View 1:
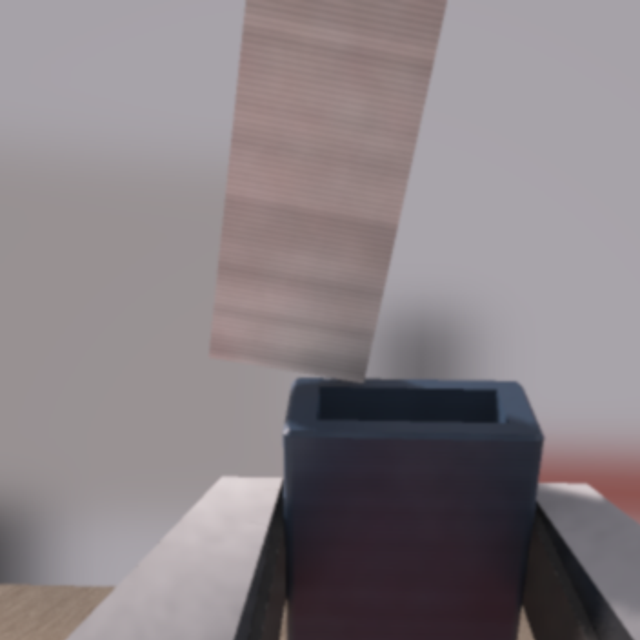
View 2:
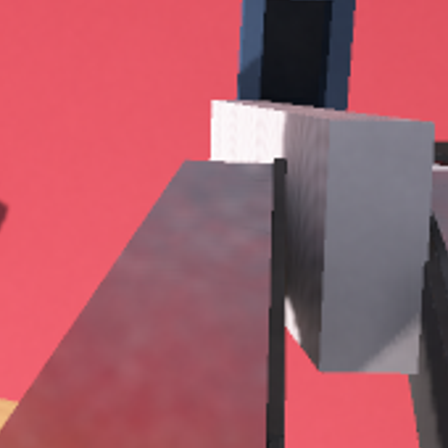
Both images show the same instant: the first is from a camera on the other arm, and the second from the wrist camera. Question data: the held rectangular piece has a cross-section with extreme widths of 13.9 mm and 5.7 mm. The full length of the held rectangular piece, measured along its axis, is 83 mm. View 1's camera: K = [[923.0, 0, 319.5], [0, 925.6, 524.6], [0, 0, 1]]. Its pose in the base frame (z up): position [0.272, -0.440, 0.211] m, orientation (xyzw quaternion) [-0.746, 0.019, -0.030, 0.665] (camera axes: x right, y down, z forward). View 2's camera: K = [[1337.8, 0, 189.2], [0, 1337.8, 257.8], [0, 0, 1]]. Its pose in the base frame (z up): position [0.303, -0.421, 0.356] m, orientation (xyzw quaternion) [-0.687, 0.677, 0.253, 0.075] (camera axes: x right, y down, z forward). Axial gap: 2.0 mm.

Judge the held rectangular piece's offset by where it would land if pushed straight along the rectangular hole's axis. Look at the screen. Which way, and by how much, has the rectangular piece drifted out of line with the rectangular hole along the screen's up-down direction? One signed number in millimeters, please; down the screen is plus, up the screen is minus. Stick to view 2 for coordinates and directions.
+11 mm
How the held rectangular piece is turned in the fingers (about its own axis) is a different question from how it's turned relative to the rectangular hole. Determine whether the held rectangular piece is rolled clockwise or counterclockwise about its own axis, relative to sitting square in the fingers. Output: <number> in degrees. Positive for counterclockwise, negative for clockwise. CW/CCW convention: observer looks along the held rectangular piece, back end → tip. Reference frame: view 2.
0
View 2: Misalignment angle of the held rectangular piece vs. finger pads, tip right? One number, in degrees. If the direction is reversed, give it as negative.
-7
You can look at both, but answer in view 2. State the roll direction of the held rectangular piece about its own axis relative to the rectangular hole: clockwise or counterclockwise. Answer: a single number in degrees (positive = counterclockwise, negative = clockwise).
+1
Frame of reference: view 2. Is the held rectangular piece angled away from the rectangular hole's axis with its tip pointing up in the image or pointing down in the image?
down
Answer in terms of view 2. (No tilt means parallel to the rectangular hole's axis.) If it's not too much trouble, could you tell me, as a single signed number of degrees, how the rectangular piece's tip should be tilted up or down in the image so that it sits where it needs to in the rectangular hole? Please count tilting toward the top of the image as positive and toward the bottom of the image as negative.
+9°
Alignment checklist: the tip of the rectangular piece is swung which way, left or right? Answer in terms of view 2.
left
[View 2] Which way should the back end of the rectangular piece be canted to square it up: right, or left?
It should be canted left.
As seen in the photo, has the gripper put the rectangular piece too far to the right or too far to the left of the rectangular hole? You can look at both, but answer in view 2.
It has put it too far to the left.
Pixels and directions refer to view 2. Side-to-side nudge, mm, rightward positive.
7 mm
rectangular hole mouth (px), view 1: (410, 404)
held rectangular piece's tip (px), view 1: (288, 356)
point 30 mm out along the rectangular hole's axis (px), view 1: (431, 1)
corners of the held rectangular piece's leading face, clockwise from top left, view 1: (216, 329), (363, 354), (363, 383), (208, 357)
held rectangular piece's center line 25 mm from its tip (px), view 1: (336, 55)
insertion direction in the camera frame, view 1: [0.00, 0.87, 0.49]
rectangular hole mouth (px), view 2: (294, 68)
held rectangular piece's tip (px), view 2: (234, 160)
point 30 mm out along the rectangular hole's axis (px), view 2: (295, 116)
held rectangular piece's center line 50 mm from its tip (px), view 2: (293, 196)
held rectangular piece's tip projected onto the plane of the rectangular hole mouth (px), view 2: (235, 156)
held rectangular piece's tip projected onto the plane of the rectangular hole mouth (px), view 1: (288, 376)
